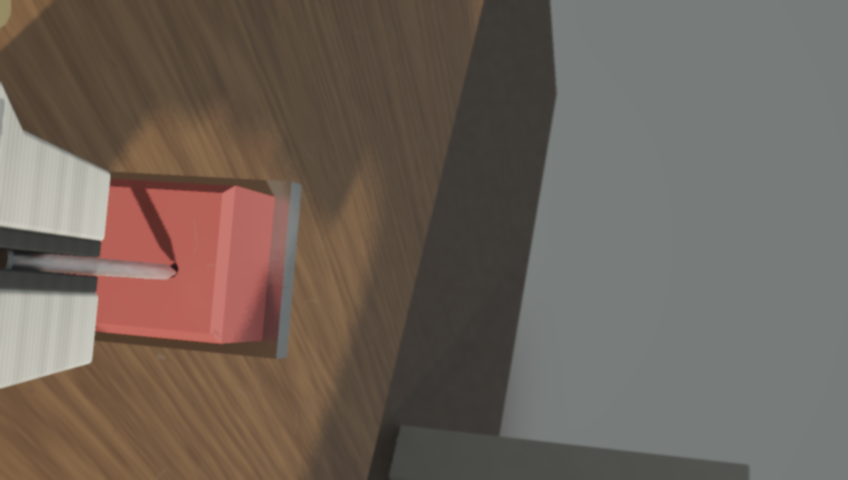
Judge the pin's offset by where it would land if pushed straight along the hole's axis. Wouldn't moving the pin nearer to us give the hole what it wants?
No
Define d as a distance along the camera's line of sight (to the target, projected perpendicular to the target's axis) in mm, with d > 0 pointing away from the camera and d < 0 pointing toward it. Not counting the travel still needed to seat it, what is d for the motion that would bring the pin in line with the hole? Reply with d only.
1.6
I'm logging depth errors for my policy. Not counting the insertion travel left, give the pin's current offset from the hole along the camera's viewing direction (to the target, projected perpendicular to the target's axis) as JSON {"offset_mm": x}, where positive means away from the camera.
{"offset_mm": -1.6}
